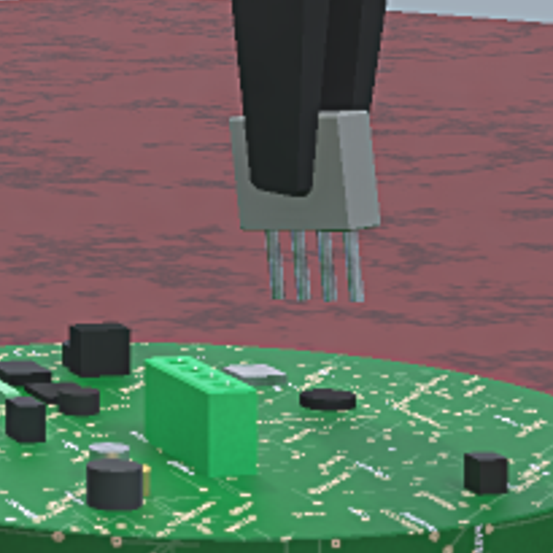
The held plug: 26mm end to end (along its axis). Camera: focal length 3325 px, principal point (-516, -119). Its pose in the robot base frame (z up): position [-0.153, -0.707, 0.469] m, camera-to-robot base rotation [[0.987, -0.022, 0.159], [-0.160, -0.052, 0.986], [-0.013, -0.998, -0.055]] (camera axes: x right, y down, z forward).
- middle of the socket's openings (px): (199, 372)
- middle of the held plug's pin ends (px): (317, 300)
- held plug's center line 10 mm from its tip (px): (309, 229)
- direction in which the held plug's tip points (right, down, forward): [0.10, 0.99, -0.04]
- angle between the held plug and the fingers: 9°
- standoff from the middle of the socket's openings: 2.7 mm
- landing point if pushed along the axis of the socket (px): (317, 319)
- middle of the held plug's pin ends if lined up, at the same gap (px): (199, 352)

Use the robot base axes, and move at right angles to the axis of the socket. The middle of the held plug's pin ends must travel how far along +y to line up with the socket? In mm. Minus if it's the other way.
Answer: -31.4

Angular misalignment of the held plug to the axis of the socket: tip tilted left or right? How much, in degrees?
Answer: 6° right

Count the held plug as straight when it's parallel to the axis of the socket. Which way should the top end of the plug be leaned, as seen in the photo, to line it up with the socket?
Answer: Right

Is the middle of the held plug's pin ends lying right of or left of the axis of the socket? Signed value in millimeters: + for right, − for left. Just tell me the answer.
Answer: 15.6

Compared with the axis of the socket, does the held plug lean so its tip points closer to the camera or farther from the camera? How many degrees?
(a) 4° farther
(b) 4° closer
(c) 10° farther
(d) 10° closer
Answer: b

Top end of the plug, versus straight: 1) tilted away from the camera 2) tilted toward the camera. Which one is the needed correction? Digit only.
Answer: 2

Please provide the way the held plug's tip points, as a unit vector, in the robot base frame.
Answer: [0.07, -0.10, -0.99]

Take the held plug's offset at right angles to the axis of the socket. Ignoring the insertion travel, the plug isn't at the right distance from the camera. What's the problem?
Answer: It's too far from the camera.

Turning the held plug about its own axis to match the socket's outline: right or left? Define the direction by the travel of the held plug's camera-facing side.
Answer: left

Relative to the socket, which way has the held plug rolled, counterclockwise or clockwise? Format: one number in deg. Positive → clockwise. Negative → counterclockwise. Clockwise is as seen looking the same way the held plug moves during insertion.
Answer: -20

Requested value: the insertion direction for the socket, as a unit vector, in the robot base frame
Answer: [0.00, 0.00, -1.00]

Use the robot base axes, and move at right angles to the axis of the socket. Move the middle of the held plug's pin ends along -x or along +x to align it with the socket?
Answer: -x
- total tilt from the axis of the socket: 7°
